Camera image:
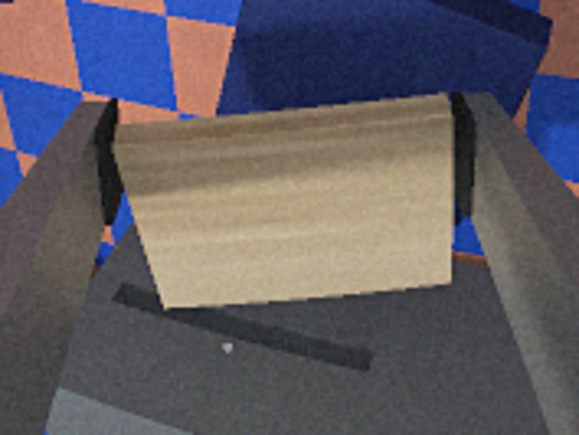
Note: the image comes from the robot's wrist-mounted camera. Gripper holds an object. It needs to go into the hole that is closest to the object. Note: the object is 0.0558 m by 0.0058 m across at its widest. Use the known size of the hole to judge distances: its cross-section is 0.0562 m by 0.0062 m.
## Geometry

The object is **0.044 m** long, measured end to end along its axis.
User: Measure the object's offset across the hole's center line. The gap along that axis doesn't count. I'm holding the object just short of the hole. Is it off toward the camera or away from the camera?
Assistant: It's off toward the camera.
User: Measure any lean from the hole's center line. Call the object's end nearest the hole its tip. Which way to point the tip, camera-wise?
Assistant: Toward the camera.
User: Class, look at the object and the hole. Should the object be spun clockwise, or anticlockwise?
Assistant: clockwise
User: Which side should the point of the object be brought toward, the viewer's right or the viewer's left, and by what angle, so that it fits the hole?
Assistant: The viewer's left, 5°
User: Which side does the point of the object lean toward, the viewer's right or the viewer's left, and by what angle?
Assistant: The viewer's right, 5°
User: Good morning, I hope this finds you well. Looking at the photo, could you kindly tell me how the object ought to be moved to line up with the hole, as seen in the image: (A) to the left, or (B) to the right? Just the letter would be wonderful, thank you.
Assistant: A
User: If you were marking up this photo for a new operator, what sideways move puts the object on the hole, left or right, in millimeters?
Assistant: Left, 14 mm
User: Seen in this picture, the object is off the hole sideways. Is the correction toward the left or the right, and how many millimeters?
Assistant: Toward the left, 14 mm
